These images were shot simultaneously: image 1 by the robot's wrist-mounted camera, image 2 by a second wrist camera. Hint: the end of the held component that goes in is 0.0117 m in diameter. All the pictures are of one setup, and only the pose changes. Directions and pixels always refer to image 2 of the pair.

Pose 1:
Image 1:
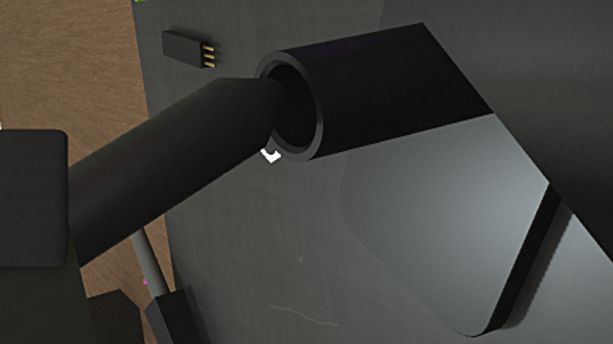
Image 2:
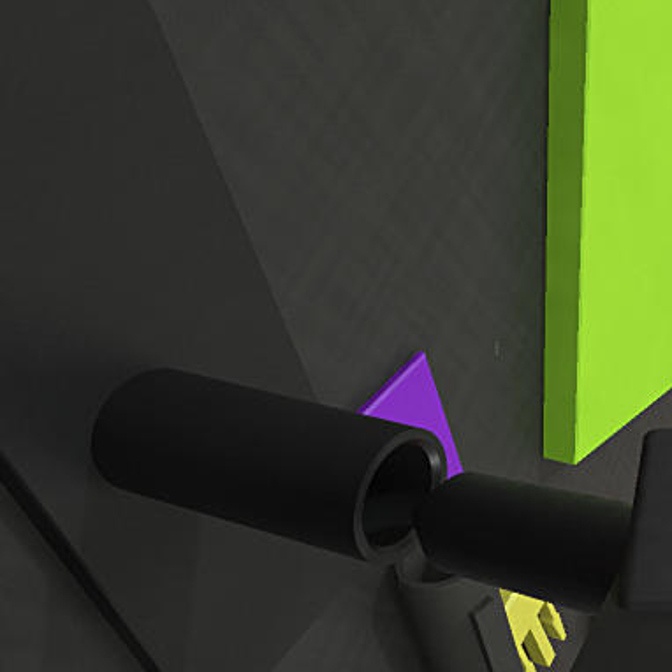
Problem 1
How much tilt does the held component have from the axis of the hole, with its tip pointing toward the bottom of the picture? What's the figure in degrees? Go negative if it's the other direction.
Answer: 1

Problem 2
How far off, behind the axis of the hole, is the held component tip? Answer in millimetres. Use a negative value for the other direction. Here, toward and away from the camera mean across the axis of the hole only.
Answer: 3

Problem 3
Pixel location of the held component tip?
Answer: x=423, y=512

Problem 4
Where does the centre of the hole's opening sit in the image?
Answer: x=404, y=496

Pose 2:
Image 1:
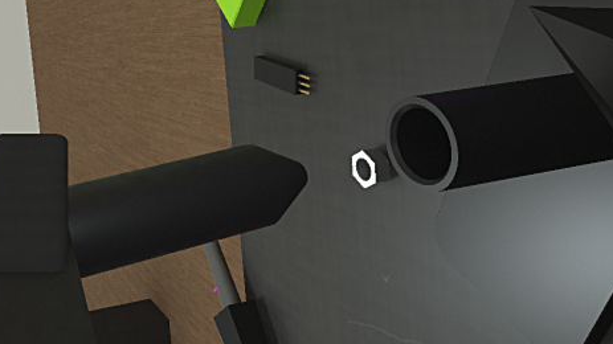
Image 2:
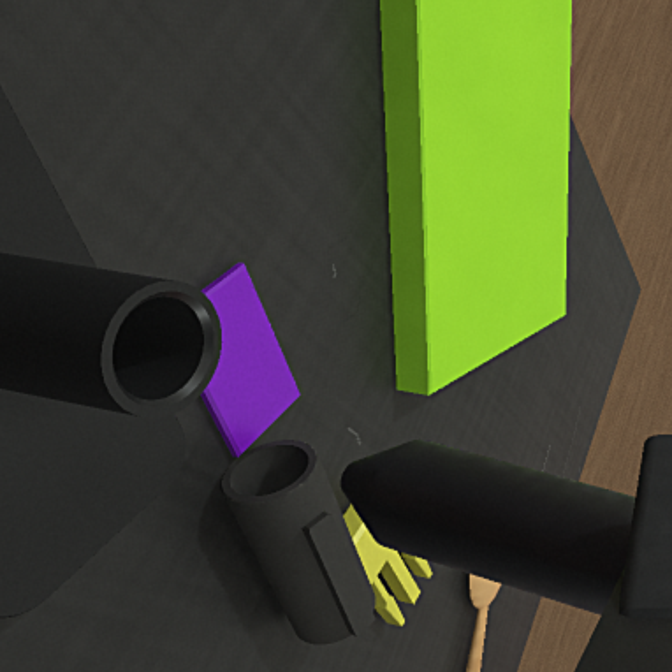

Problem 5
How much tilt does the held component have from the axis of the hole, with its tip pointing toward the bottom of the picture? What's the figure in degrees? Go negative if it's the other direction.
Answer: -4

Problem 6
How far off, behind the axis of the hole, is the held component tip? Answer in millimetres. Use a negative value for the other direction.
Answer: -1

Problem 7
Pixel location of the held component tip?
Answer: x=353, y=477

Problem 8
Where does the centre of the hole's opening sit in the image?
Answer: x=166, y=349

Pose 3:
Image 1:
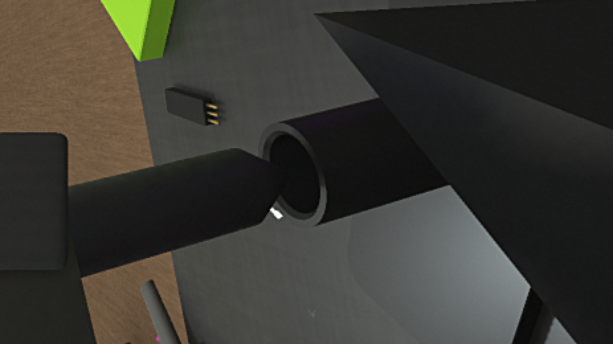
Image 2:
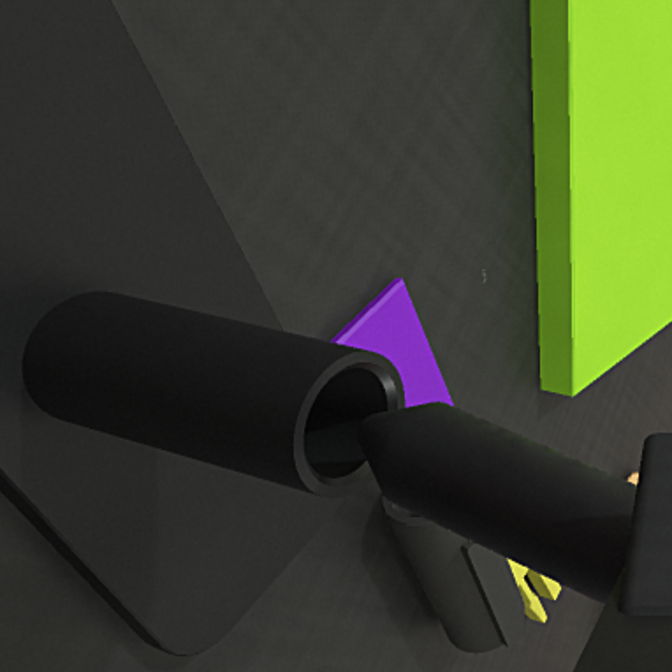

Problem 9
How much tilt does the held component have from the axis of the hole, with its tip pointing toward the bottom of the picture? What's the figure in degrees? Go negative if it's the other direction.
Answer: -8

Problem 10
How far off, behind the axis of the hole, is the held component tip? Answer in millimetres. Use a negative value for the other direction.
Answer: 0

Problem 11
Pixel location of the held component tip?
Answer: x=370, y=429

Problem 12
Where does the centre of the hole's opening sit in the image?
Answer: x=353, y=424

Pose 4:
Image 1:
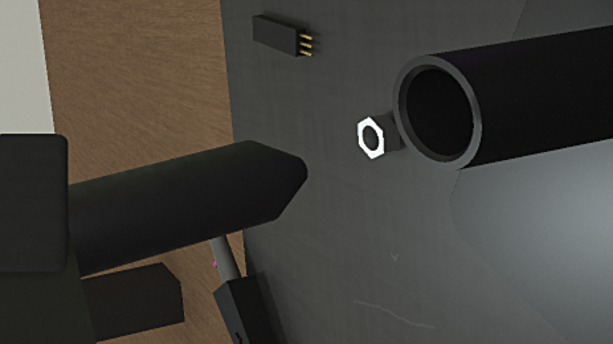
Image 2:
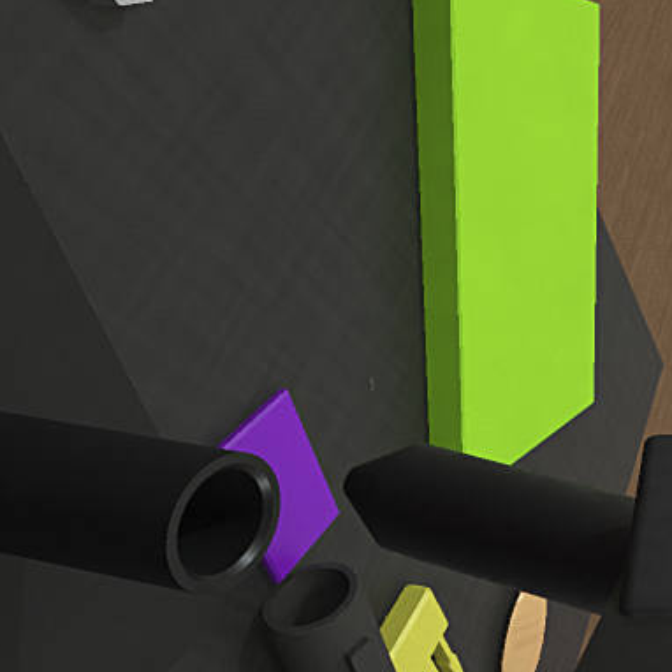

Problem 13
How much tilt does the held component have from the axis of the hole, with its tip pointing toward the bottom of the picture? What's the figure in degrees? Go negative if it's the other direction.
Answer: -5

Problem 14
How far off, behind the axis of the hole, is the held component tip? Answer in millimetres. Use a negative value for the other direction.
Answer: -5

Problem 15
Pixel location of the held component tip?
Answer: x=355, y=481

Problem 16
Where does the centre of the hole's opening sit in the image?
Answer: x=228, y=522

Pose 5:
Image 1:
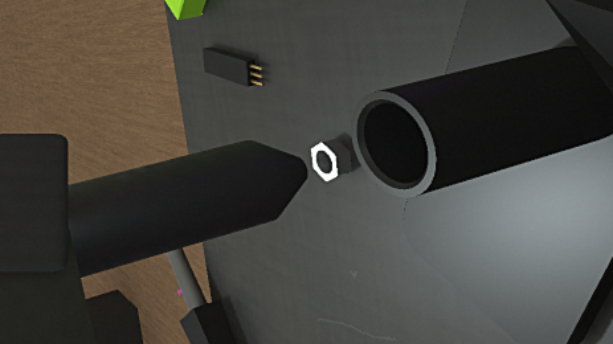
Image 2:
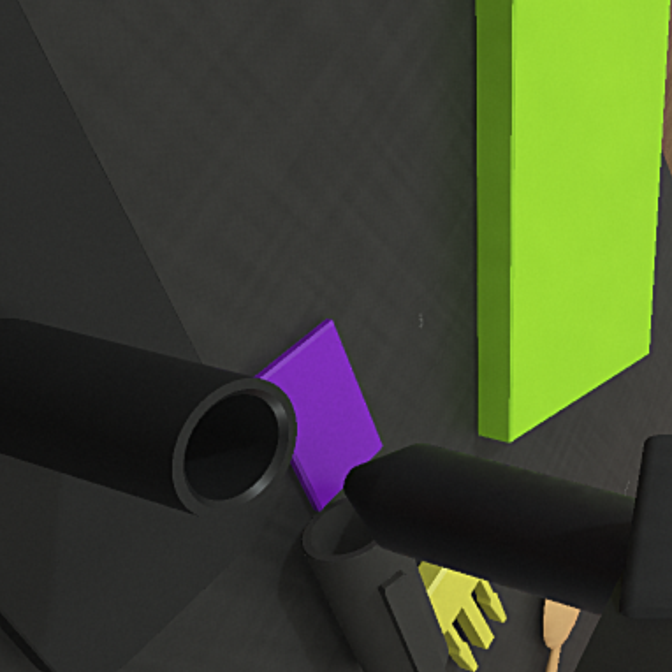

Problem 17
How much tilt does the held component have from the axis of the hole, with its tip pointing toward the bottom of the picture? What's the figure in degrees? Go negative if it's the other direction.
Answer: 0

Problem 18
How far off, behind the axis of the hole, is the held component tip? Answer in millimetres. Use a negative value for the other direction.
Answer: 0

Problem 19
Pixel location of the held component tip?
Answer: x=355, y=481

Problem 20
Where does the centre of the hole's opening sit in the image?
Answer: x=239, y=448
